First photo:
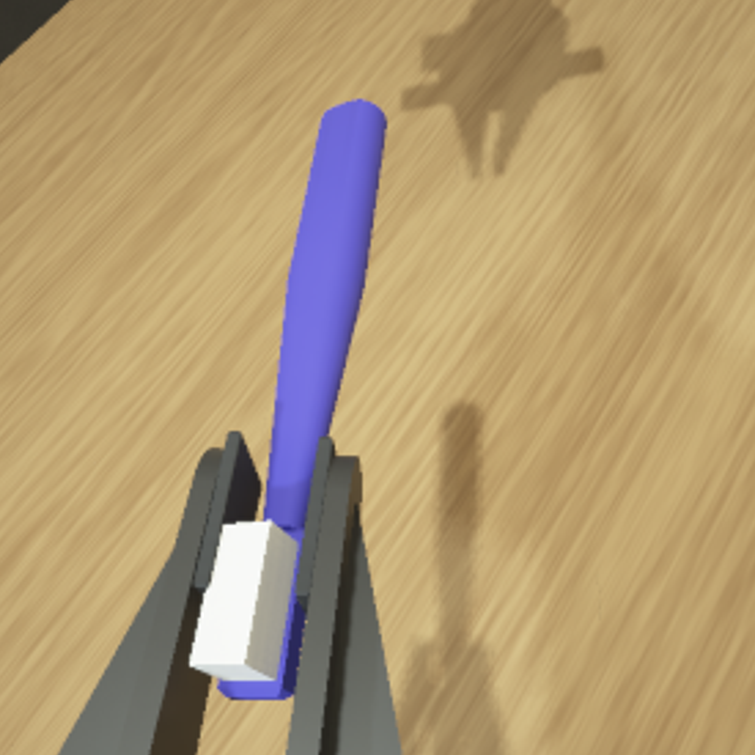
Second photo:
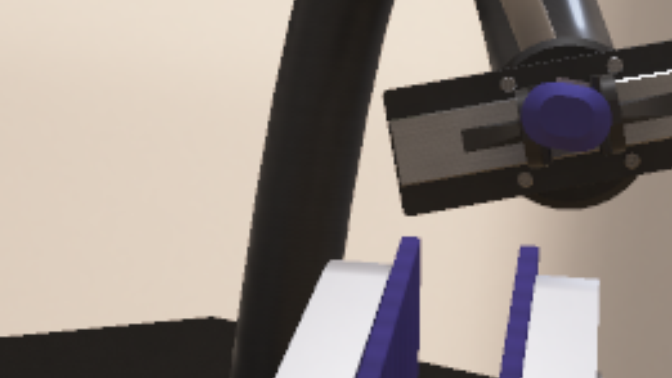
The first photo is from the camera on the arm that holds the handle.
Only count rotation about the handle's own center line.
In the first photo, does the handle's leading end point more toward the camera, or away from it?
away
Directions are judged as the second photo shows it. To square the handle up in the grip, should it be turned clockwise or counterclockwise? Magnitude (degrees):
20° counterclockwise
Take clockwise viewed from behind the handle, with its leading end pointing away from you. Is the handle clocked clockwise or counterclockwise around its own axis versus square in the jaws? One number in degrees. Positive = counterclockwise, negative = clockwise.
+20
